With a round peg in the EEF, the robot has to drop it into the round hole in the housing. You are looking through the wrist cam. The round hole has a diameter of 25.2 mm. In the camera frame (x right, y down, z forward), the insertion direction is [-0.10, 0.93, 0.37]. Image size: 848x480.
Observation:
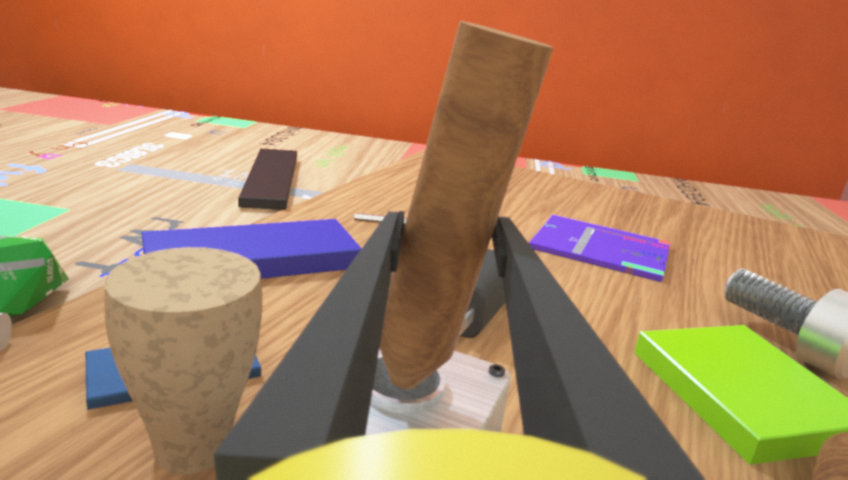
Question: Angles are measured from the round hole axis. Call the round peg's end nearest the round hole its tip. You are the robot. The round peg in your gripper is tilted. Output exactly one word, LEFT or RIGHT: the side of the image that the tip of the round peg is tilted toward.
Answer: LEFT
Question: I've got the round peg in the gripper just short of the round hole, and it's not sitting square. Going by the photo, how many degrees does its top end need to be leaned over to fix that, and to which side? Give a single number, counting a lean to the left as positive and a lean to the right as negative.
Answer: 9°
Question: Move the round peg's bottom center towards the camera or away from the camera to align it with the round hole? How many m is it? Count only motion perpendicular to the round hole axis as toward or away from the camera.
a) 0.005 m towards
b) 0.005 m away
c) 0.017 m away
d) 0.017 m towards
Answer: b
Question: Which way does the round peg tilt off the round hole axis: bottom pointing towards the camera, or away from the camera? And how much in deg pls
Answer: 0 deg
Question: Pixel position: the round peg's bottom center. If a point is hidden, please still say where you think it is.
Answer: (403, 380)
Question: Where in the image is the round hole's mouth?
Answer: (402, 376)
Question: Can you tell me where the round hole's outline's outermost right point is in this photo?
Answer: (440, 380)
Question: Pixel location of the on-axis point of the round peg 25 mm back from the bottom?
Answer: (422, 314)
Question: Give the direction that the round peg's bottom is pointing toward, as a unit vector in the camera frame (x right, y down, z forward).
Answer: [-0.25, 0.90, 0.36]
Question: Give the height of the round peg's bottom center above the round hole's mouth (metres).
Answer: 0.002
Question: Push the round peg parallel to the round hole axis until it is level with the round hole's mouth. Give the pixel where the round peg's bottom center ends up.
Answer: (402, 385)
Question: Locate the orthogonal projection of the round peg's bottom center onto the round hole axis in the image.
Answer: (403, 371)
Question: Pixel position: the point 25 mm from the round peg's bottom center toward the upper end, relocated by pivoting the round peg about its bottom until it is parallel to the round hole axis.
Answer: (410, 312)
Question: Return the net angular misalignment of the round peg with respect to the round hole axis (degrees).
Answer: 9
